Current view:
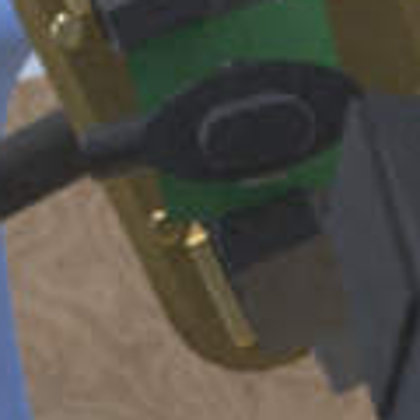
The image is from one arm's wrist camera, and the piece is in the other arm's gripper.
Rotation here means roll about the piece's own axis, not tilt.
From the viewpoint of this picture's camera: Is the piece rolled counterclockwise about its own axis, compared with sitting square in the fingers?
No

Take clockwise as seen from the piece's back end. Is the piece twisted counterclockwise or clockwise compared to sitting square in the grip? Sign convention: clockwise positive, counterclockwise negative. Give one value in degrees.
-11.7

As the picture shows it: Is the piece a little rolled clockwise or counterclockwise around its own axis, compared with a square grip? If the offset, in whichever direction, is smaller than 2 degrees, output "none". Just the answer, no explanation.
Clockwise
